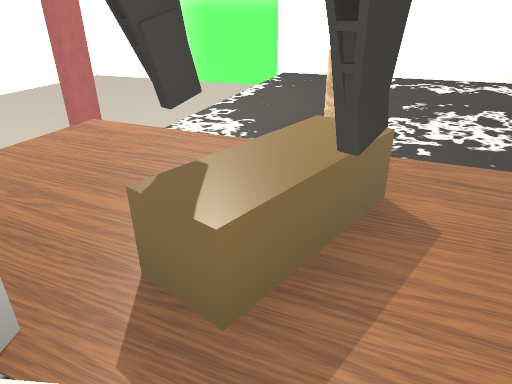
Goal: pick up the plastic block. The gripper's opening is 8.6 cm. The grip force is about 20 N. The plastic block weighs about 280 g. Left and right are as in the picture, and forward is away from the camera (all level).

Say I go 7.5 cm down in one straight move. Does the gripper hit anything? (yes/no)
yes
